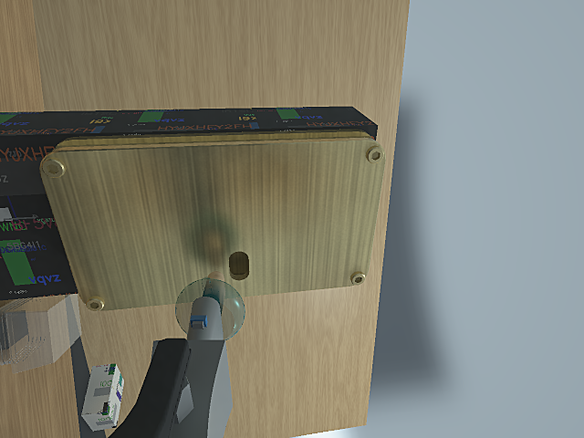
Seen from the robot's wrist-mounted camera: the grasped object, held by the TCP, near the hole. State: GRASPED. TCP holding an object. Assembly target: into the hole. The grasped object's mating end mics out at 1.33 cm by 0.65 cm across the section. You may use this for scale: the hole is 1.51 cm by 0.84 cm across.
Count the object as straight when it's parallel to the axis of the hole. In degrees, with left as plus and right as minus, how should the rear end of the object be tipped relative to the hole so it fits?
-8.9°
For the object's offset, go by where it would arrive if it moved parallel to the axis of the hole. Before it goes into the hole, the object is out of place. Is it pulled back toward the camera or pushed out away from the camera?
Pushed out
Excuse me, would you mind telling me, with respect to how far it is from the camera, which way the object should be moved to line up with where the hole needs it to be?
Nearer the camera
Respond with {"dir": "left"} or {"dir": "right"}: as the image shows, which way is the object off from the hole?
{"dir": "left"}
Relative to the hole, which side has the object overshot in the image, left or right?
Left
